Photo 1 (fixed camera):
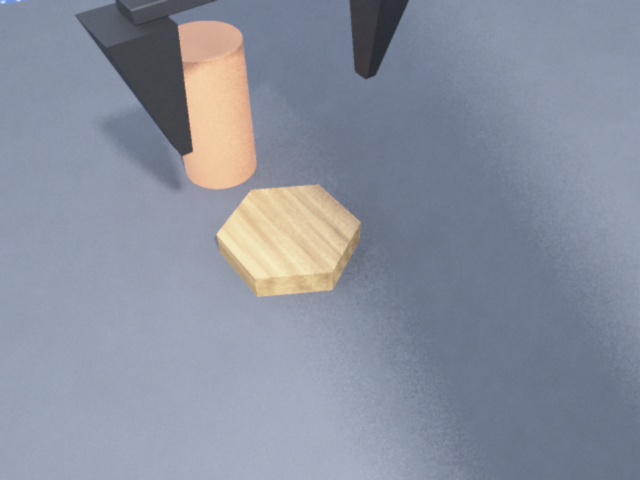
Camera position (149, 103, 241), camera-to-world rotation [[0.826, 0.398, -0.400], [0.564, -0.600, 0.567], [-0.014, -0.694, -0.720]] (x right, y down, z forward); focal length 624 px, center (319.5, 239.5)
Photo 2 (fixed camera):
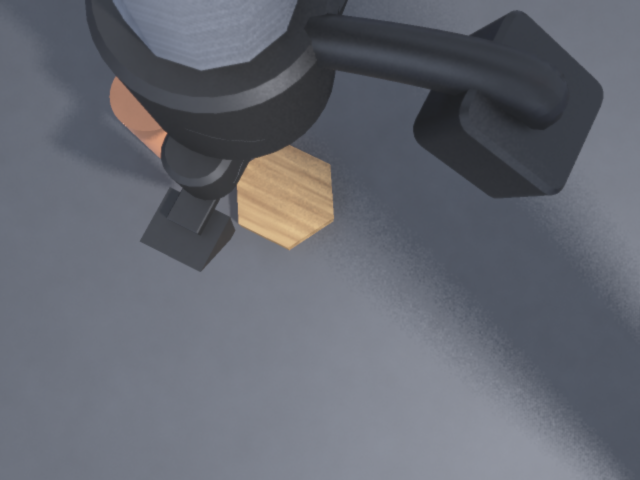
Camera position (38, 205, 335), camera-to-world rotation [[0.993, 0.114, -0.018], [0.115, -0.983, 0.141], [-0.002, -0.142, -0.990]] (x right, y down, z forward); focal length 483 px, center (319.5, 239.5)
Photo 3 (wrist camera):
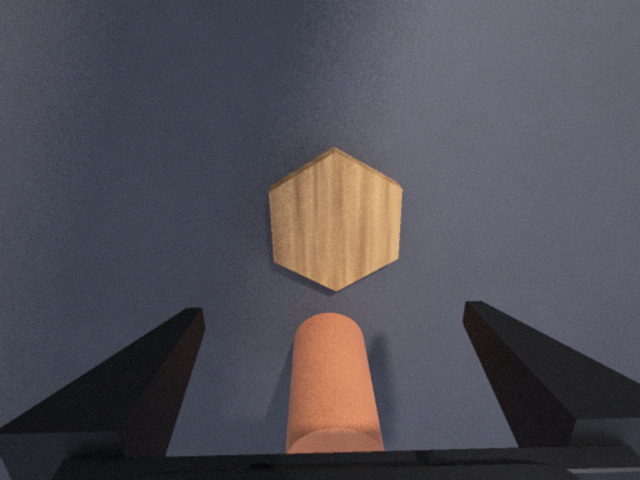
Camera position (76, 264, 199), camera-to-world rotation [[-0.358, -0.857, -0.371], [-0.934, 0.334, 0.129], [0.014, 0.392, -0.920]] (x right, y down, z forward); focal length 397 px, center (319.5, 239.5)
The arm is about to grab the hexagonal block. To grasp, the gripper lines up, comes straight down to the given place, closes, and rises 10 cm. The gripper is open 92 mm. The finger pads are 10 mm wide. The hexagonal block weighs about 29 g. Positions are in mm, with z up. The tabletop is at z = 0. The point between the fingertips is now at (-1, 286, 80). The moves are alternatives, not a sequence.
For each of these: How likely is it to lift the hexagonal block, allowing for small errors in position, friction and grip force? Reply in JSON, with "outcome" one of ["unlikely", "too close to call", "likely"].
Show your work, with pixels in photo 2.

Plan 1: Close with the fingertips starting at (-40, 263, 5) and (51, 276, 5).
Open fingertips: (219, 212) and (351, 210)
Their height above the table: 5 mm
Way in: clear.
The fingers overlap it by 9 mm from their tips.
Width at the pads: 64 mm
Once gripped, the pads press on it head-on.
Weight: about 29 g
Center of mass: (285, 196), 11 mm horizontally from the middle of where it's gripped
The pads can hold that.
Answer: {"outcome": "likely"}

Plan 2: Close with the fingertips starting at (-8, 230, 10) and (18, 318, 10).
Open fingertips: (257, 265) and (310, 143)
Their height above the table: 10 mm
Way in: clear.
The fingers overlap it by 3 mm from their tips.
Width at the pads: 64 mm
Once gripped, the pads press on it head-on.
Weight: about 29 g
Center of mass: (285, 196), 2 mm horizontally from the middle of where it's gripped
The pads can hold that.
Answer: {"outcome": "likely"}

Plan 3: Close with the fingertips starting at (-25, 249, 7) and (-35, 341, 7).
Open fingertips: (237, 233) and (241, 106)
Their height above the table: 7 mm
Way in: clear.
The fingers overlap it by 6 mm from their tips.
They only catch its edge, so the first finger pushes it aside.
Answer: {"outcome": "unlikely"}

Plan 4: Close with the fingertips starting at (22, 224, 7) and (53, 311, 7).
Open fingertips: (301, 278) and (360, 160)
Their height above the table: 7 mm
Way in: clear.
The fingers overlap it by 6 mm from their tips.
They meet a corner or a slope.
That's too steep for friction to hold.
Answer: {"outcome": "unlikely"}

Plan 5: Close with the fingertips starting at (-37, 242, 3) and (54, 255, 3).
Open fingertips: (220, 242) and (352, 240)
Their height above the table: 3 mm
Way in: clear.
The fingers overlap it by 11 mm from their tips.
They meet a corner or a slope.
That's too steep for friction to hold.
Answer: {"outcome": "unlikely"}

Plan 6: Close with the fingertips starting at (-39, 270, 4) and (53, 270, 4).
Open fingertips: (222, 203) and (353, 218)
Their height above the table: 4 mm
Way in: clear.
The fingers overlap it by 9 mm from their tips.
Width at the pads: 66 mm
Once gripped, the pads press on it about 5° from head-on.
Weight: about 29 g
Center of mass: (285, 196), 10 mm horizontally from the middle of where it's gripped
The pads can hold that.
Answer: {"outcome": "likely"}

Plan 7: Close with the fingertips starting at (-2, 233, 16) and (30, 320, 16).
Open fingertips: (266, 259) and (328, 140)
Their height above the table: 16 mm
Way in: clear.
Between the pads: nothing. They close 3 mm short of it.
Answer: {"outcome": "unlikely"}

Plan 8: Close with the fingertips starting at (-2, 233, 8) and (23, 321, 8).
Open fingertips: (266, 261) and (319, 141)
Their height above the table: 8 mm
Way in: clear.
The fingers overlap it by 5 mm from their tips.
Width at the pads: 64 mm
Once gripped, the pads press on it head-on.
Weight: about 29 g
Center of mass: (285, 196), 7 mm horizontally from the middle of where it's gripped
The pads can hold that.
Answer: {"outcome": "likely"}
